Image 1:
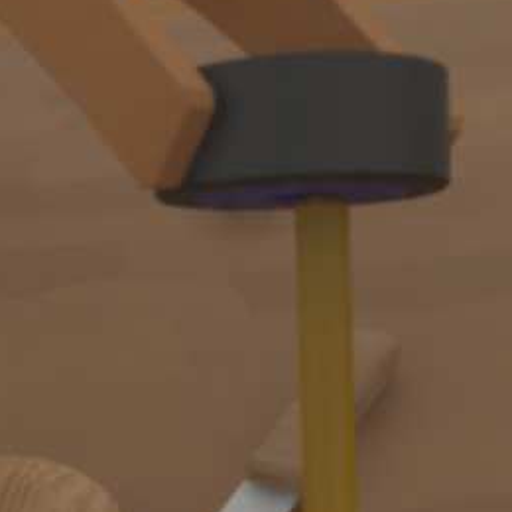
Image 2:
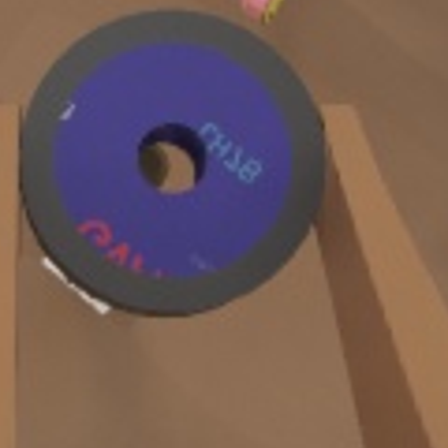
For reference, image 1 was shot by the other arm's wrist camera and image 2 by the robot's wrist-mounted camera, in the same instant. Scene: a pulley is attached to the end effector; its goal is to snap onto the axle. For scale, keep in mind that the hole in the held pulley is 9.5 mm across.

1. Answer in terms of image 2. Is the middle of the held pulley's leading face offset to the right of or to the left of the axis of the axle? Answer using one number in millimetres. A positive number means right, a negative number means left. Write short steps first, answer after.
Leading end at [162, 175], axle at [143, 164]
Gap along the axis ≈ 0.3 mm
Pushed straight on, it lands at [162, 175]
Its miss has a component of 18.0 px right
Scale that way ≈ 6.86 px/mm
Offset = 18.0 / 6.86 = 2.6 mm
Final answer: 2.6
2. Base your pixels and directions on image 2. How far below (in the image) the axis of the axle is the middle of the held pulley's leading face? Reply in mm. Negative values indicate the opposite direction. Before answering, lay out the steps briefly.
Leading end at [162, 175], axle at [143, 164]
Gap along the axis ≈ 0.3 mm
Pushed straight on, it lands at [162, 175]
Its miss has a component of 11.3 px toward the bottom of the picture
Scale that way ≈ 6.78 px/mm
Offset = 11.3 / 6.78 = 1.7 mm
Final answer: 1.7
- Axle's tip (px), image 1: [321, 197]
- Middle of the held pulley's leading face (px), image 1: [299, 196]
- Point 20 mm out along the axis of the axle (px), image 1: [317, 56]
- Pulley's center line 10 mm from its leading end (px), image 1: [297, 126]
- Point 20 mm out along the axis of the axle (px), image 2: [155, 140]
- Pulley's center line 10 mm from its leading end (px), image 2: [168, 164]
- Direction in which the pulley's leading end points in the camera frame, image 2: [0.00, 0.17, 0.98]
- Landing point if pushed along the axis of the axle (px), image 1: [299, 198]
